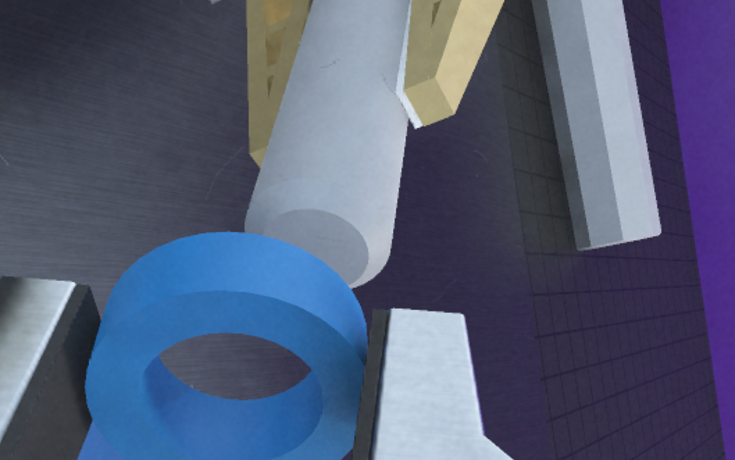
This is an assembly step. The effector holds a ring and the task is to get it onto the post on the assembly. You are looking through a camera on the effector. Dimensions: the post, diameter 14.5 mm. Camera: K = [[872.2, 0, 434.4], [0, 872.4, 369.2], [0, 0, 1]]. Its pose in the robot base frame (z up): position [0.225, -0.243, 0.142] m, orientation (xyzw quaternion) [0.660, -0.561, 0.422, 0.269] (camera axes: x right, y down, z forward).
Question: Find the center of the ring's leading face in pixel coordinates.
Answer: (238, 339)
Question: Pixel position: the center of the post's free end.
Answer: (315, 251)
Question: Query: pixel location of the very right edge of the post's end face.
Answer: (367, 265)
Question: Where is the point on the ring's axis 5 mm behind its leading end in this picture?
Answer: (235, 376)
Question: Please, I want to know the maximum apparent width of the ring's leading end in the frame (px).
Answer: 263 px
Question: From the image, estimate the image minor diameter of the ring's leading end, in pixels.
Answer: 198 px
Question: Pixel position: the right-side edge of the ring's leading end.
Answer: (362, 361)
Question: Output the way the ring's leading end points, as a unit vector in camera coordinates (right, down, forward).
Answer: [-0.10, -0.66, 0.74]
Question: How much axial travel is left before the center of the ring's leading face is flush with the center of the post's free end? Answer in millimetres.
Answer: 11 mm
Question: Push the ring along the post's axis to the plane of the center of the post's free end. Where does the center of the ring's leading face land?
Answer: (260, 261)
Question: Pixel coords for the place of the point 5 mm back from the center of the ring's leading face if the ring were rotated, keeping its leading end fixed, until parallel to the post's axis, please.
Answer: (227, 381)
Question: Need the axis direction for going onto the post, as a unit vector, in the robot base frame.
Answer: [0.90, -0.40, -0.19]
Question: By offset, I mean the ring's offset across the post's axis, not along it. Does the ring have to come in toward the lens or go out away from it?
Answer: in
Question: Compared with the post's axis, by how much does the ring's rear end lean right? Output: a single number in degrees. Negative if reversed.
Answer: +6.4
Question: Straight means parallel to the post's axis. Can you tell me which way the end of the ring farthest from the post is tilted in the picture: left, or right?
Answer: Right
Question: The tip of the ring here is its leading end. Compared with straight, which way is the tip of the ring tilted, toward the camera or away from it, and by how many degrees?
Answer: Away from the camera, 9.8°
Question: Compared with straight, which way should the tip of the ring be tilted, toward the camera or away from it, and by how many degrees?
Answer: Toward the camera, 9.8°
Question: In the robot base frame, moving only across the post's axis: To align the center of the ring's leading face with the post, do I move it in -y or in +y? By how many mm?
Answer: -y, 2 mm
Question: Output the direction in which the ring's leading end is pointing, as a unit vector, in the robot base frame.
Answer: [0.83, -0.42, -0.38]
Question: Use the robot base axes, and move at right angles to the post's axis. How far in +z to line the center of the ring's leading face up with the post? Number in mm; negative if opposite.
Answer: +6
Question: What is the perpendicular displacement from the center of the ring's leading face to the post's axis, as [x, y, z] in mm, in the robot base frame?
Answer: [0.5, -1.6, 5.6]
